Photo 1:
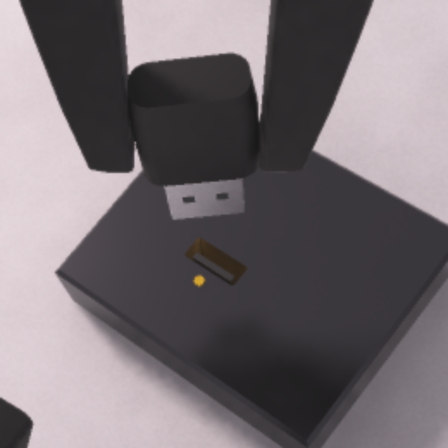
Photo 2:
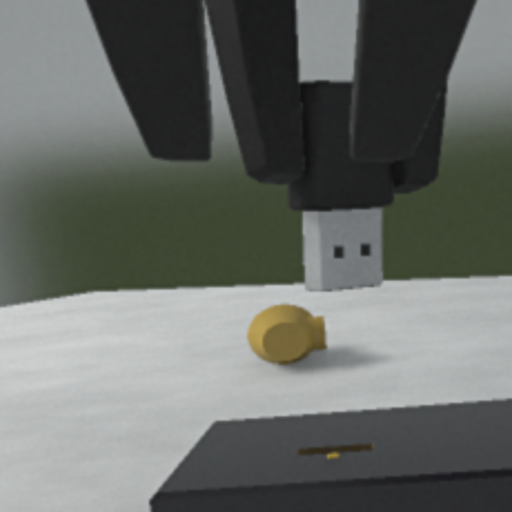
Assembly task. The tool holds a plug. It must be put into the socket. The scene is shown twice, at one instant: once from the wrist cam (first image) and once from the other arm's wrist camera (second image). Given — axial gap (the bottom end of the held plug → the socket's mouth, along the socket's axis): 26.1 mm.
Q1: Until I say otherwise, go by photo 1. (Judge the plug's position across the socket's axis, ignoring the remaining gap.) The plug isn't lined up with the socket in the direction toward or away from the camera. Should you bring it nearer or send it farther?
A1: Farther
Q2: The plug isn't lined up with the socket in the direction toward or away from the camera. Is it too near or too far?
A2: Too near
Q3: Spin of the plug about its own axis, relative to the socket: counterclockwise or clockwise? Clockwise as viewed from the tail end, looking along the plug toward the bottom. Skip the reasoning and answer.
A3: Counterclockwise
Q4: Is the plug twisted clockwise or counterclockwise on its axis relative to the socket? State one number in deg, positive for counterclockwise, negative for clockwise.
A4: 41
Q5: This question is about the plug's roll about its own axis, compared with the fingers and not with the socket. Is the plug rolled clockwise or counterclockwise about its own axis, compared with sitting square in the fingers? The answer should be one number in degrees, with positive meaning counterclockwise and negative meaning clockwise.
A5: 3
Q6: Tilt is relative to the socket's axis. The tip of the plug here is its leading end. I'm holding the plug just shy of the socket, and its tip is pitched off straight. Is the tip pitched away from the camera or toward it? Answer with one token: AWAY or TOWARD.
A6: AWAY
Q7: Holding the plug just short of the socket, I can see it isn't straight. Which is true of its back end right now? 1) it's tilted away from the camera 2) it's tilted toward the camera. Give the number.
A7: 2
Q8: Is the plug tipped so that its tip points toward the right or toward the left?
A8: Its tip points toward the left.
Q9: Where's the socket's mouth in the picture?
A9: x=215, y=261
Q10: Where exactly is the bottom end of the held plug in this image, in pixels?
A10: x=207, y=204
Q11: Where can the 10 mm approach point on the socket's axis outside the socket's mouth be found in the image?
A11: x=209, y=234
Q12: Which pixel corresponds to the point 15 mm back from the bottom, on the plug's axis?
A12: x=199, y=149
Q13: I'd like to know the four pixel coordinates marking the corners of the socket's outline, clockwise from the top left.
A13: x=198, y=236, x=248, y=267, x=233, y=286, x=183, y=255
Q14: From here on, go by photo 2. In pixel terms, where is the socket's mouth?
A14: x=335, y=449
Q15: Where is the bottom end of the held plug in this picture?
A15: x=344, y=288
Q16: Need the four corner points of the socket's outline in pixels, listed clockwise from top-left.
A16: x=299, y=448, x=373, y=443, x=372, y=450, x=296, y=455
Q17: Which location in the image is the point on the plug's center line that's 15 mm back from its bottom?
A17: x=341, y=187
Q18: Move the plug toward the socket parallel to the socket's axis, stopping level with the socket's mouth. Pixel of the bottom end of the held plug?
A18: x=357, y=450
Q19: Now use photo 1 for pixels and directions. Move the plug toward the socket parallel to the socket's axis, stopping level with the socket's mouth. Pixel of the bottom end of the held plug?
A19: x=224, y=278
